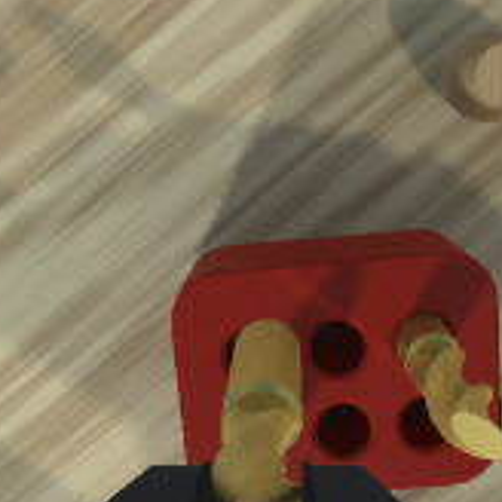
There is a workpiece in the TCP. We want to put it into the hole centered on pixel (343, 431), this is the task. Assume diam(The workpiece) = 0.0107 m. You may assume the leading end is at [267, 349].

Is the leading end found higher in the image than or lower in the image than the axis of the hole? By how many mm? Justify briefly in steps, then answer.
Leading end at [267, 349], hole at [343, 431]
Gap along the axis ≈ 39.5 mm
Pushed straight in, it lands at [268, 307]
Its miss has a component of 123.9 px toward the top of the picture
Scale that way ≈ 4.81 px/mm
Offset = 123.9 / 4.81 = 25.8 mm
Answer: Higher, 25.8 mm
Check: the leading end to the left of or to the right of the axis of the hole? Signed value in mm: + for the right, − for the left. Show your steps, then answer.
Leading end at [267, 349], hole at [343, 431]
Gap along the axis ≈ 39.5 mm
Pushed straight in, it lands at [268, 307]
Its miss has a component of 75.4 px to the left
Scale that way ≈ 4.94 px/mm
Offset = 75.4 / 4.94 = 15.3 mm
Answer: -15.3
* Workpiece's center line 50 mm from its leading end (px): [260, 447]
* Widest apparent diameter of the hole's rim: 55 px
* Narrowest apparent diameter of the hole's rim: 52 px
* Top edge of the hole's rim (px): [344, 405]
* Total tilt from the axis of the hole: 2°
